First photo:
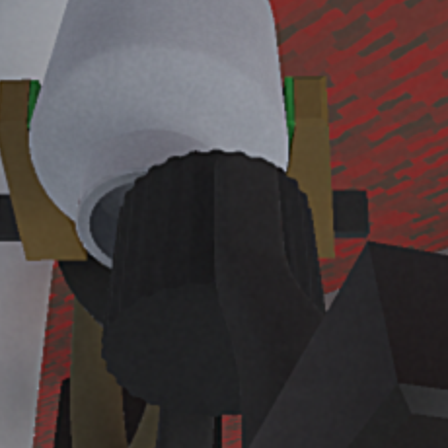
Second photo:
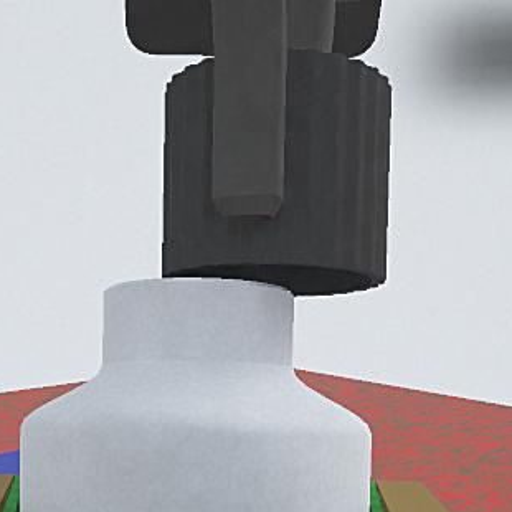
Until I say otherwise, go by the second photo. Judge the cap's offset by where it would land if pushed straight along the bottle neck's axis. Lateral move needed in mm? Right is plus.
-10.3 mm

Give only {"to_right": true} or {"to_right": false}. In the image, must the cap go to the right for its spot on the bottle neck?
{"to_right": false}

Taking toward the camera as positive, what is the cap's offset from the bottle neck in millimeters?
-3.2 mm

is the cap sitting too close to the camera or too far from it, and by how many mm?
too far from the camera, 3.2 mm
